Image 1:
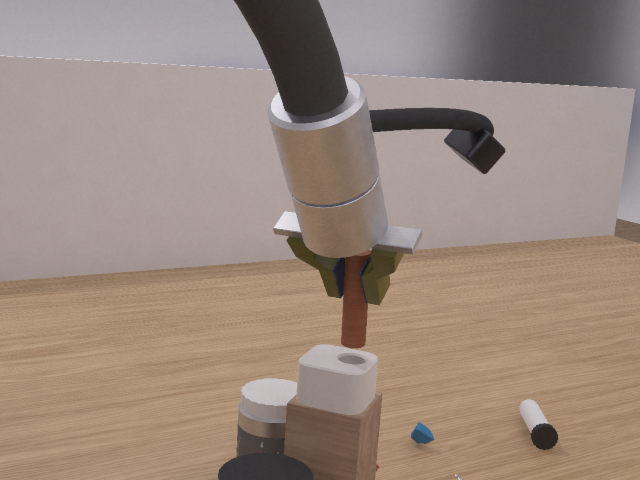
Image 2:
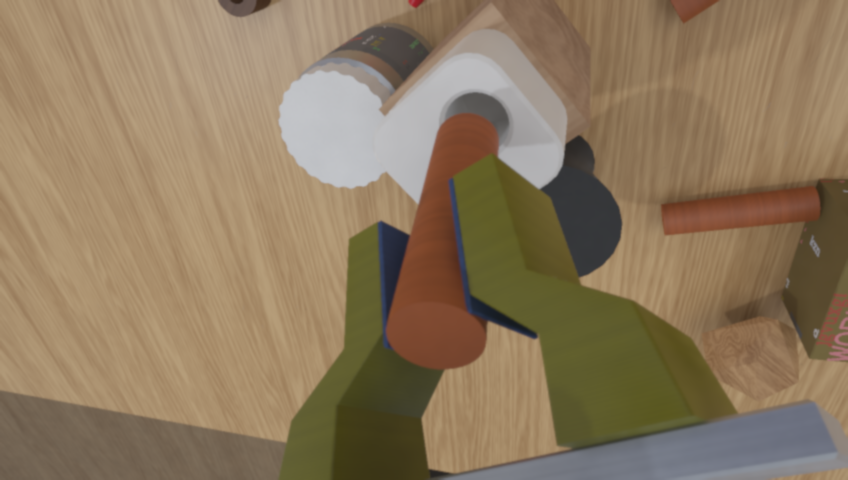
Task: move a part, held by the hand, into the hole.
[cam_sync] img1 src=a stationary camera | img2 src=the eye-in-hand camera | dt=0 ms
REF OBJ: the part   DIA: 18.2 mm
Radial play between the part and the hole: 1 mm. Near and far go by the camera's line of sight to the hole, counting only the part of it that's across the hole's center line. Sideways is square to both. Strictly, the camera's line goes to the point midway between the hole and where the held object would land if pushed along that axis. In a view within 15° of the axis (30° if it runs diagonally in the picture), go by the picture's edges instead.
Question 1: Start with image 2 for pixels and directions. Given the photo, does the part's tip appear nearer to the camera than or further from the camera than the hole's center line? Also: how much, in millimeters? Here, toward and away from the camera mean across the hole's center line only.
0.2 mm further

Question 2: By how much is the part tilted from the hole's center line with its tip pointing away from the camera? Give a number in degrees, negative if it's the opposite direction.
-2

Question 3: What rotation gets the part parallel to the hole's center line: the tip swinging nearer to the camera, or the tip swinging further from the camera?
further

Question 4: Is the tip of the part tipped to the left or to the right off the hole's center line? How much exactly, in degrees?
8 deg left

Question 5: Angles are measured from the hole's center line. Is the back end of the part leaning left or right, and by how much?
Right, 8°
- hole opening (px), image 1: (352, 358)
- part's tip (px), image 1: (353, 342)
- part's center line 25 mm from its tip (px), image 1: (355, 312)
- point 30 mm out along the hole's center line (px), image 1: (355, 319)
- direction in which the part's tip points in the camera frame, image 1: [-0.04, 0.93, 0.35]
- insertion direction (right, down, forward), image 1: [-0.06, 0.97, 0.22]
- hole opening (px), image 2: (475, 126)
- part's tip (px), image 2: (467, 142)
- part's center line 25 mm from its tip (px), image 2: (459, 190)
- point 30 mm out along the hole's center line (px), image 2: (455, 169)
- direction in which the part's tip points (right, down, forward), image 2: [0.13, -0.62, 0.77]
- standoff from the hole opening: 12.2 mm
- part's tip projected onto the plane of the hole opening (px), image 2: (474, 126)
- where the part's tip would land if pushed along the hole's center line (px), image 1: (352, 358)

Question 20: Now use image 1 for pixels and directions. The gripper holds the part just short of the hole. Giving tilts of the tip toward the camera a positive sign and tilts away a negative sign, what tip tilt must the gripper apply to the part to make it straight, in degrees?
+8°

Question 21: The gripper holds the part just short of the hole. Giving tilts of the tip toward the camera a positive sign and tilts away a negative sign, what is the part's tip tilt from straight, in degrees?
-8°
